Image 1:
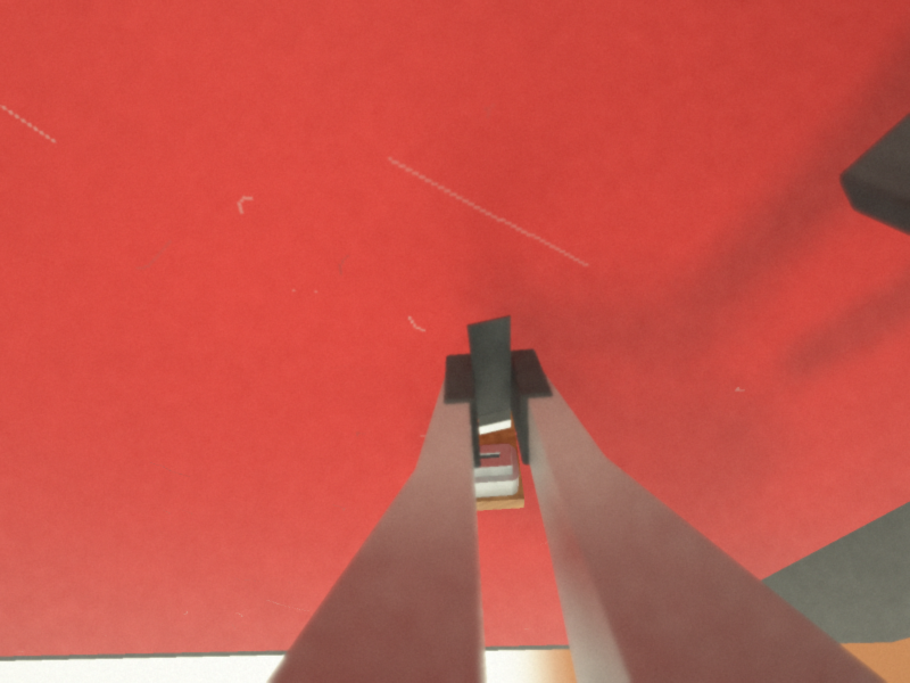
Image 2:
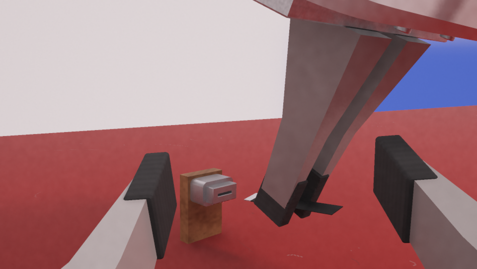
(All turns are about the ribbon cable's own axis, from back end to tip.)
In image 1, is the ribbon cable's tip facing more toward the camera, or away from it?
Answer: away
